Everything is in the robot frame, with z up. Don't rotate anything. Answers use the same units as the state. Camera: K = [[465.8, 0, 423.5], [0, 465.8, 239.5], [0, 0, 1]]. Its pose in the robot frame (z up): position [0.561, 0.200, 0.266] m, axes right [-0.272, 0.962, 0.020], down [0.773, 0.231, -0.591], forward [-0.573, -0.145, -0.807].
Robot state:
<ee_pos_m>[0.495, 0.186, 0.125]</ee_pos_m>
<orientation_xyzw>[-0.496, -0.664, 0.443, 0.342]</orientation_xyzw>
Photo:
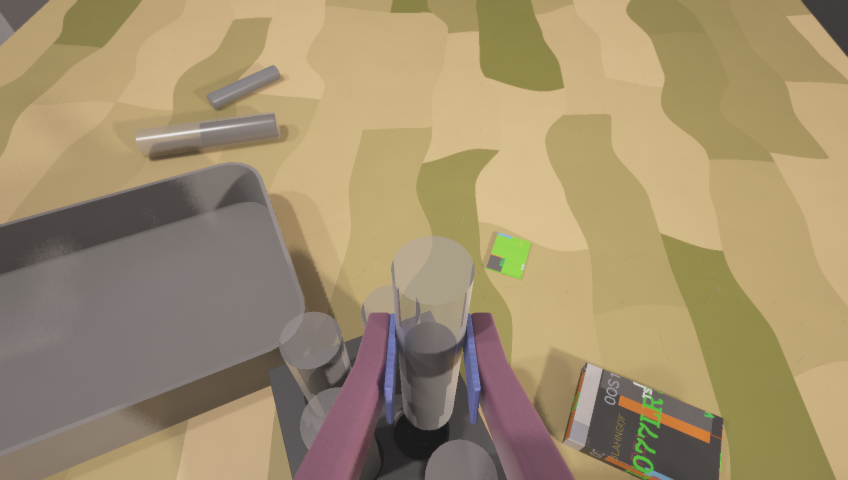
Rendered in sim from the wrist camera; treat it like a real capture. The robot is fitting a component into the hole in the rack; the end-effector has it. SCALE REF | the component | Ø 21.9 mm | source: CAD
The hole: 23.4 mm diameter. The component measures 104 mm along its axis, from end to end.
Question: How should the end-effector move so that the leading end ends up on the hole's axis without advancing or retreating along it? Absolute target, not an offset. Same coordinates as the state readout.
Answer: [0.505, 0.185, 0.125]
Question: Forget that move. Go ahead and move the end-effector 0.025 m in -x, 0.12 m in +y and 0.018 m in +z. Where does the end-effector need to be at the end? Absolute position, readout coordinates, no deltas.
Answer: [0.470, 0.306, 0.143]
